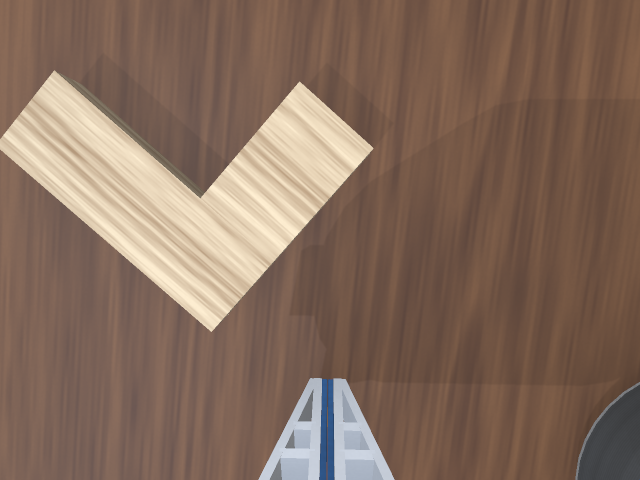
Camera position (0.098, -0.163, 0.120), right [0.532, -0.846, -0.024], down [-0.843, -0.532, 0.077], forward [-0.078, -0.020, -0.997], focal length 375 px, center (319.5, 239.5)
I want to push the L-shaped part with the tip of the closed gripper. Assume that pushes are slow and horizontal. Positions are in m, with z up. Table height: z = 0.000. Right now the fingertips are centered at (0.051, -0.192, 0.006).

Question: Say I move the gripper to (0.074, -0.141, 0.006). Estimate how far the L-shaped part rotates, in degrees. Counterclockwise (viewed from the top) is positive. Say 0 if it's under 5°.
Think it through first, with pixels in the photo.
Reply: The push goes from (327, 388) to (226, 240).
In the photo, it goes mostly up.
The center of mass is at (194, 194).
The push's line passes through the center of mass.
Pushing up, through the center of mass, slides it with almost no turn.
Answer: 0

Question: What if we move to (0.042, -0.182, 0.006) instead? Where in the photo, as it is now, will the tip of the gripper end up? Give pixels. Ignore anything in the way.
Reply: (285, 395)
